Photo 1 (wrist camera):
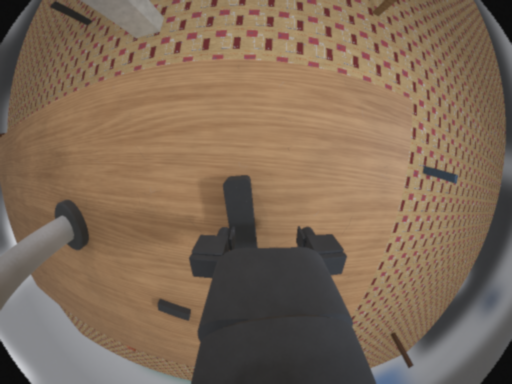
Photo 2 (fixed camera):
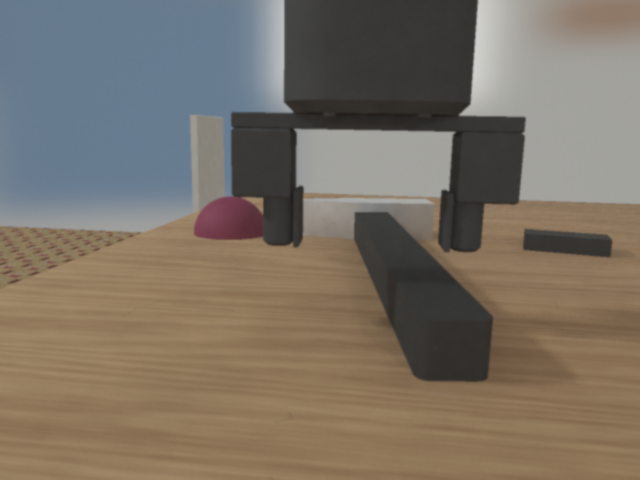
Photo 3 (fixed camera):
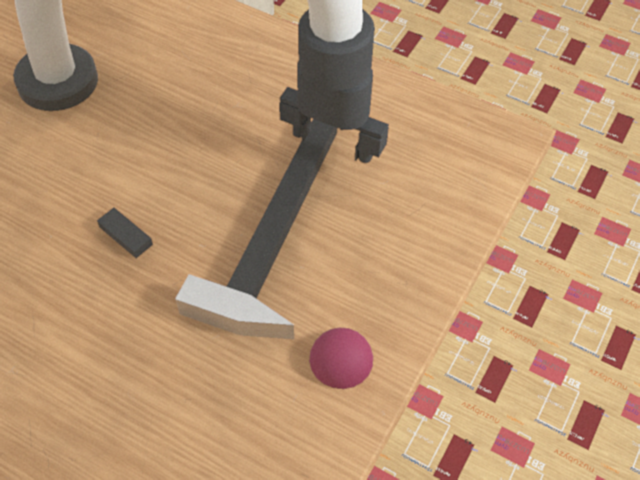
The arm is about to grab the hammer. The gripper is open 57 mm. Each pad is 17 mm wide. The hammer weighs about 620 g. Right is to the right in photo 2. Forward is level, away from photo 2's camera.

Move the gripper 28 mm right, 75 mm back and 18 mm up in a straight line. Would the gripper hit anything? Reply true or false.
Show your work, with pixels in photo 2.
Path of the gripper's tip: [370, 245] to [505, 241]
Height above the table: 35 mm to 53 mm
Nothing is in the way.
Answer: false
